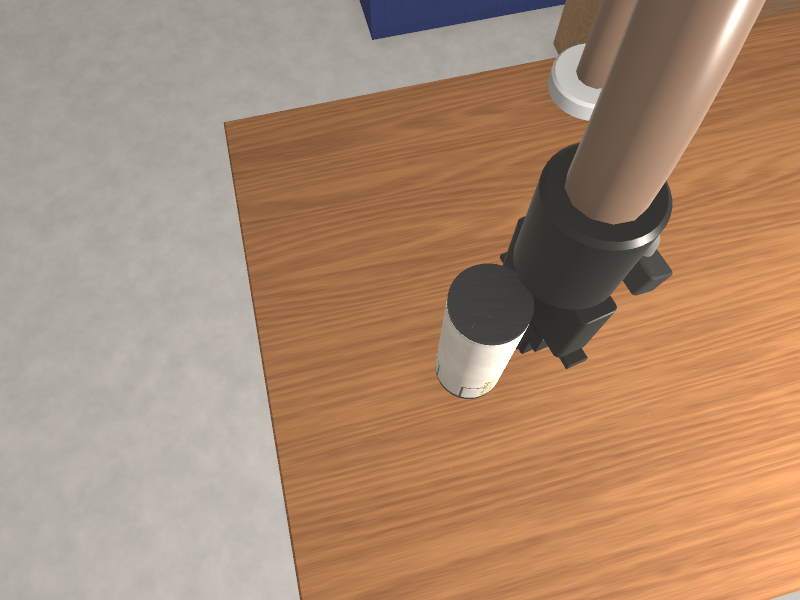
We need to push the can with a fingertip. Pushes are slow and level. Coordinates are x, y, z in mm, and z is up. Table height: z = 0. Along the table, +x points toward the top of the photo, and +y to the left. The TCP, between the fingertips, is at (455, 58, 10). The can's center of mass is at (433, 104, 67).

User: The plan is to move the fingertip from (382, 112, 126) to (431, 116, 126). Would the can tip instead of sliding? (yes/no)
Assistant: yes
